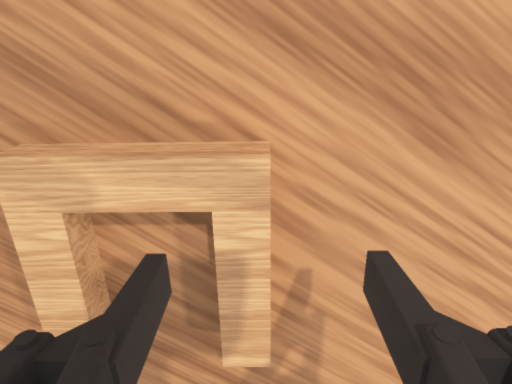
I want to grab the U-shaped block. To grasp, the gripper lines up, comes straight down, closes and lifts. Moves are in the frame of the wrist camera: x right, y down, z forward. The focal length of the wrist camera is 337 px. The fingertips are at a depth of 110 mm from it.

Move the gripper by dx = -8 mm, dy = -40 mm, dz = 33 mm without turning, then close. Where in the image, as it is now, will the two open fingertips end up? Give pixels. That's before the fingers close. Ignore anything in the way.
[171, 161] and [321, 158]

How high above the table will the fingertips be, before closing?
8 mm

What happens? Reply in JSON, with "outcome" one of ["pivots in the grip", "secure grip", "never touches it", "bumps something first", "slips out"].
{"outcome": "bumps something first"}
